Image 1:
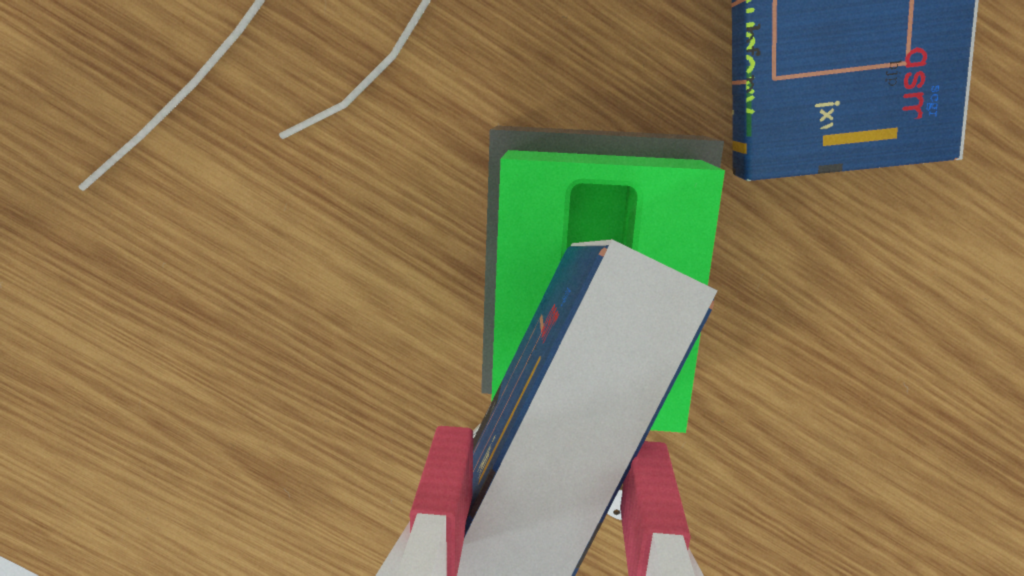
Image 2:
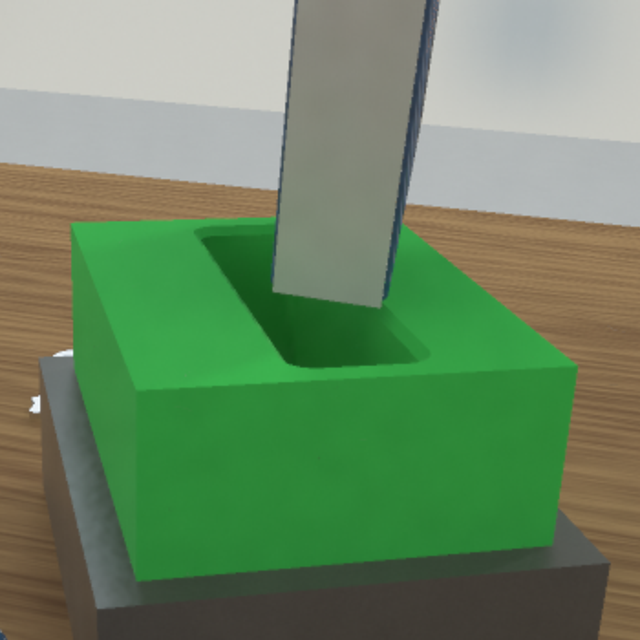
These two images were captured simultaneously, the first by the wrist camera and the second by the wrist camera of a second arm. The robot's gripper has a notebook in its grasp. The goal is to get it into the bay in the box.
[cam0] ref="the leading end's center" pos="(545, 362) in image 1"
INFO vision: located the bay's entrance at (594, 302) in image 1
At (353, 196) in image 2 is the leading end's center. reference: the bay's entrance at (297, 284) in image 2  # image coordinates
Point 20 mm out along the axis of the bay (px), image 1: (598, 321)
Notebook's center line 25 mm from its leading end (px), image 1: (546, 376)
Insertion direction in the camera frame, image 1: [0.07, -0.30, 0.95]
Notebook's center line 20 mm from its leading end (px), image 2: (364, 109)
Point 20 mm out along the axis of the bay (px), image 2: (302, 188)
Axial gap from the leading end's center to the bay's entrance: 13 mm
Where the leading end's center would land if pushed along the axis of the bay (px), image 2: (349, 253)
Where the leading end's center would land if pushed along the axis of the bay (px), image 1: (545, 348)
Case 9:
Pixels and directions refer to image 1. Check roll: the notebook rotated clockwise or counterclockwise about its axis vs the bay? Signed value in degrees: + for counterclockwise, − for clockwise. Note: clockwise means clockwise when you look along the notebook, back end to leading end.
-23
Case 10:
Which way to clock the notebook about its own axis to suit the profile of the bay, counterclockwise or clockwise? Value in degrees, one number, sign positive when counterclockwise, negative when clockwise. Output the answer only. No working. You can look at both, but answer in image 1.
23
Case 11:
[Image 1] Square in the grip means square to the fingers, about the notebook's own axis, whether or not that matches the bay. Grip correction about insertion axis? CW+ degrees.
-22°
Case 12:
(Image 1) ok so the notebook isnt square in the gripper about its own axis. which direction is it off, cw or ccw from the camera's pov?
cw
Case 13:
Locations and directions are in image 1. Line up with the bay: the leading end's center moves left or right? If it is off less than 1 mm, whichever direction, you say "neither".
Right
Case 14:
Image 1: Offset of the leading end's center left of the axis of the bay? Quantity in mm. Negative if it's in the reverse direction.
20
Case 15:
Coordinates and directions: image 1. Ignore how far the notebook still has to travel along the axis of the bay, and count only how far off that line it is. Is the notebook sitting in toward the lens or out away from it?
out
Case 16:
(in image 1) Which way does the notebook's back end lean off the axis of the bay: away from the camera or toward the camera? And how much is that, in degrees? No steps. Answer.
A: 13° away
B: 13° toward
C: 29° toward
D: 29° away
B
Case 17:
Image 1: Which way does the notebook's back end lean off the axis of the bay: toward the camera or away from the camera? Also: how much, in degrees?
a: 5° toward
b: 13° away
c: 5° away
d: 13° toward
d
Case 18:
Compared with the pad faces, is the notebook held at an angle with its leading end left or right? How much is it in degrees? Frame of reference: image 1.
1° left
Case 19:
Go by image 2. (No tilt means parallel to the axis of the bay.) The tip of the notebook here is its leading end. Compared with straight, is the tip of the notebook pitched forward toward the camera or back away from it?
The tip is pitched back away from the camera.
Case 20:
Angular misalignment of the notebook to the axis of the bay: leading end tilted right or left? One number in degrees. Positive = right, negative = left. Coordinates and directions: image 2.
-3
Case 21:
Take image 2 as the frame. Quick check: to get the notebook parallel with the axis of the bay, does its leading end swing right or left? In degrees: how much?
3° right
